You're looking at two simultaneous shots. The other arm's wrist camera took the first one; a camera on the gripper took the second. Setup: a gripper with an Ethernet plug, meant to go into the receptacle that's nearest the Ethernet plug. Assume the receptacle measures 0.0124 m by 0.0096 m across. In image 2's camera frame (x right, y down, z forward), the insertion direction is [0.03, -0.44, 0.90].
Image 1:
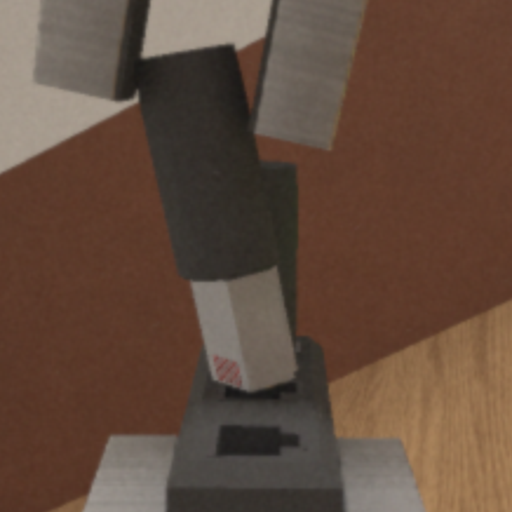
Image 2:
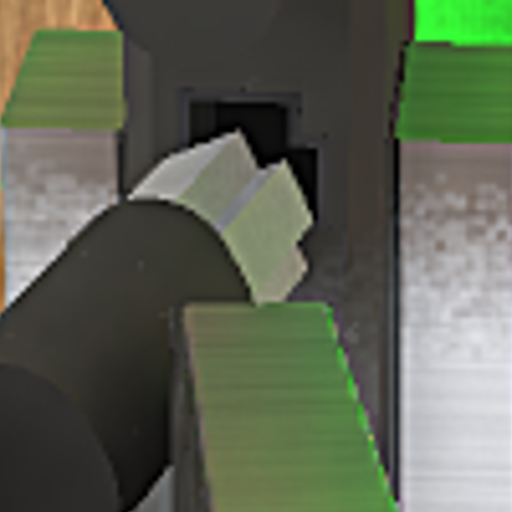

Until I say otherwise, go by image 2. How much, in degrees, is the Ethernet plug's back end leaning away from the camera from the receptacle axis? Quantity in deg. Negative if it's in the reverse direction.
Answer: 4

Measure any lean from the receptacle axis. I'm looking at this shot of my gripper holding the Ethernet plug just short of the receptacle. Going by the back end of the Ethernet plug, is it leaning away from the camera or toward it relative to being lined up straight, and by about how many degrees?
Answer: Away from the camera, 4°

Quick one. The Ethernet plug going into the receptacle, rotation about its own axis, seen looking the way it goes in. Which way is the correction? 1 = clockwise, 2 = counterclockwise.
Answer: 1

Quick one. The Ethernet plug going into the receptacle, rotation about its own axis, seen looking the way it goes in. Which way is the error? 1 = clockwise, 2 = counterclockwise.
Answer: 2

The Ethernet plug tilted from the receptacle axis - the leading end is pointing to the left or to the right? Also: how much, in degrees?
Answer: 11 degrees right

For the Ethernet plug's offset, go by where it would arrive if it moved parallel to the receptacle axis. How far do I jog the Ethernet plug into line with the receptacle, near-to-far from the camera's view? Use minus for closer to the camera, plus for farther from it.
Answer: -1.9 mm

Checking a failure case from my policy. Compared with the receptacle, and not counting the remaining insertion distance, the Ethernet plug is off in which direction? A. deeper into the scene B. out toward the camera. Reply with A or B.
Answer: A
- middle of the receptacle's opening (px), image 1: (253, 387)
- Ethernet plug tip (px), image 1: (253, 380)
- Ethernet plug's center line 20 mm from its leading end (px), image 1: (221, 232)
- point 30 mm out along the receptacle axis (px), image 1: (254, 160)
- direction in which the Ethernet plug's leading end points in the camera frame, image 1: [0.16, 0.93, 0.34]
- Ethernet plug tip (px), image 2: (237, 212)
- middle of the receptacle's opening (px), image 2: (239, 180)
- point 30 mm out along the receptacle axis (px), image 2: (187, 347)
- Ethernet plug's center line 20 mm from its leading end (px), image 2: (145, 321)
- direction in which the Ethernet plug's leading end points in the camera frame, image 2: [0.24, -0.44, 0.87]
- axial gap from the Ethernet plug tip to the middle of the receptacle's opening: 1.5 mm
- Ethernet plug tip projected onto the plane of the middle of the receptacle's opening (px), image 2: (239, 205)
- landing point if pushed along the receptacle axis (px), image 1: (253, 390)

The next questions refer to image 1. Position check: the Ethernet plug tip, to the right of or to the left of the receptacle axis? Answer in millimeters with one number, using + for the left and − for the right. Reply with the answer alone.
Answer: 0.0
